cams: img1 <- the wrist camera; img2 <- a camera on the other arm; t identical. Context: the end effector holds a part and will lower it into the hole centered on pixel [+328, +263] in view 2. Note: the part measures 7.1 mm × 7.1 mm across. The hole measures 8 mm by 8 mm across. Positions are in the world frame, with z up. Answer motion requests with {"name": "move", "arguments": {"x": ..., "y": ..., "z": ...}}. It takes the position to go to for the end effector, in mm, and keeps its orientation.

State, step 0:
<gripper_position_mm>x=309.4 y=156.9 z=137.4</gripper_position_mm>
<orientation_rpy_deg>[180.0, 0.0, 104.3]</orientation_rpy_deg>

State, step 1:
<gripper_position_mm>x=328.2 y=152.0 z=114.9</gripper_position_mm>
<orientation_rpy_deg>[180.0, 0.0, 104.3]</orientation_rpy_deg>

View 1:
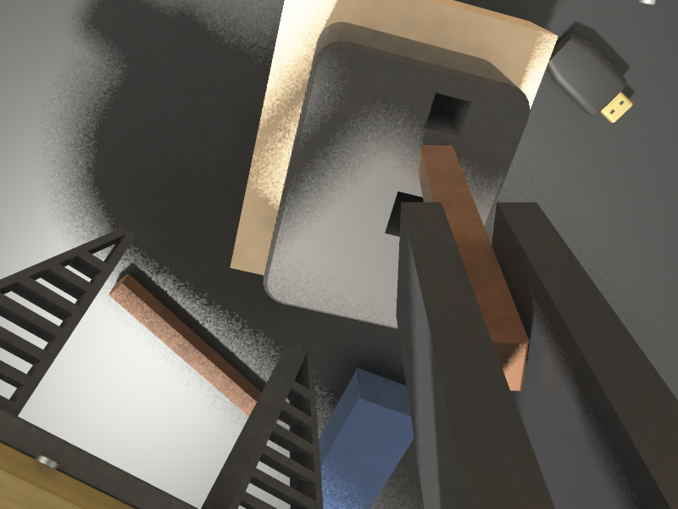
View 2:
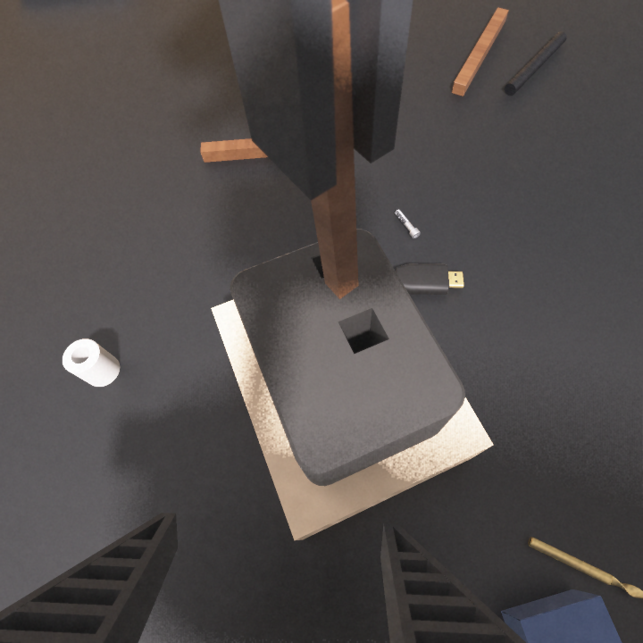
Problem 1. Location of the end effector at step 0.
x=309.4 y=156.9 z=137.4

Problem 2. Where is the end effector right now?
x=328.2 y=152.0 z=114.9

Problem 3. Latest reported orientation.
[180.0, 0.0, 104.3]

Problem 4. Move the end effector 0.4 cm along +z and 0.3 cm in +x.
{"name": "move", "arguments": {"x": 331.2, "y": 152.0, "z": 118.9}}

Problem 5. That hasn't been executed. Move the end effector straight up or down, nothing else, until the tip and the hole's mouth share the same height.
{"name": "move", "arguments": {"x": 328.2, "y": 152.0, "z": 112.9}}
